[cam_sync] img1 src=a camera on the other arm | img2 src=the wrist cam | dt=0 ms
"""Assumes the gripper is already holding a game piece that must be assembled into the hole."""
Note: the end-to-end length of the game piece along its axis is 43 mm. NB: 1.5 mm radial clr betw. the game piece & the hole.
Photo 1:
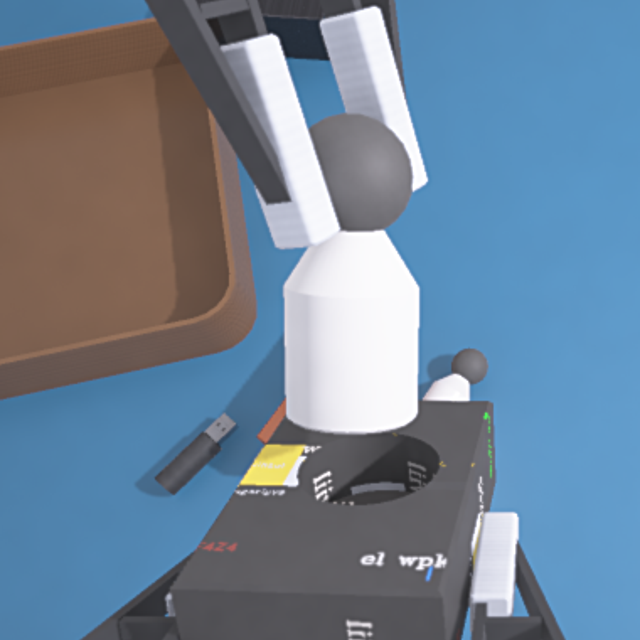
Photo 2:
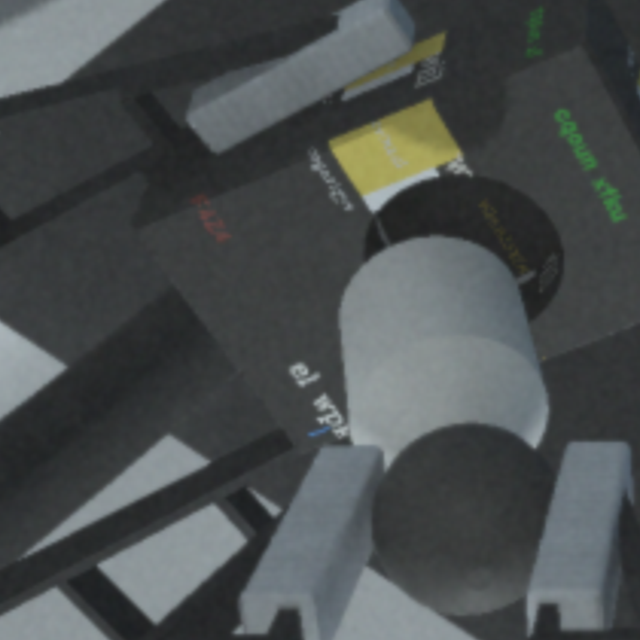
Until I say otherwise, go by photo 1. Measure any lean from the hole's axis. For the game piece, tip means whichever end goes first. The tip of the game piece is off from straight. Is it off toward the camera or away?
toward

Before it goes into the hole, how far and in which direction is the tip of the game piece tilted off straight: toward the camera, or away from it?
10° toward the camera

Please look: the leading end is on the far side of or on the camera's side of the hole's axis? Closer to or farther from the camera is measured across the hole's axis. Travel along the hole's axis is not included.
Camera's side

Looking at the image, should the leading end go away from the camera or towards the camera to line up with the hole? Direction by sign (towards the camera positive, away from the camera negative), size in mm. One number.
-1.9

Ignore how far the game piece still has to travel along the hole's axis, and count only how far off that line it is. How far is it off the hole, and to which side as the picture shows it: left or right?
1.7 mm to the left

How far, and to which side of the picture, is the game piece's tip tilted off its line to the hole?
6° to the left

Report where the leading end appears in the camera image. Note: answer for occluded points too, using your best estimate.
[352, 415]

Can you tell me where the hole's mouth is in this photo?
[369, 466]

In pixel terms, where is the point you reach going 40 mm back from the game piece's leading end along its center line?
[352, 138]

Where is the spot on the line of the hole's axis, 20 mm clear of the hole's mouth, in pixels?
[357, 348]

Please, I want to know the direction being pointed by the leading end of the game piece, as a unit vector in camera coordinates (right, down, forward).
[-0.05, 0.97, 0.25]

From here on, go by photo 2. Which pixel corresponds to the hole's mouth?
[464, 259]

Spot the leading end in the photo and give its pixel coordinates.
[431, 312]

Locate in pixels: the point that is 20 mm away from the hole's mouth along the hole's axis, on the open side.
[446, 367]

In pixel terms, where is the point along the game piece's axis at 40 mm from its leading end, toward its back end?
[475, 554]

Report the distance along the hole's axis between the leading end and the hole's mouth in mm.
10.2 mm

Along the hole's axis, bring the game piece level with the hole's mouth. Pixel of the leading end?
[441, 259]

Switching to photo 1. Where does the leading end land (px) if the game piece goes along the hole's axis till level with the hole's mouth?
[358, 474]

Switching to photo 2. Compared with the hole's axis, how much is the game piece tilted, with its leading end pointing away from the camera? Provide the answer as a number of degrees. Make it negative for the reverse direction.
+5

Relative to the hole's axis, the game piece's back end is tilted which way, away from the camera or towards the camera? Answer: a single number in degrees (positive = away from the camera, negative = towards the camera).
-5
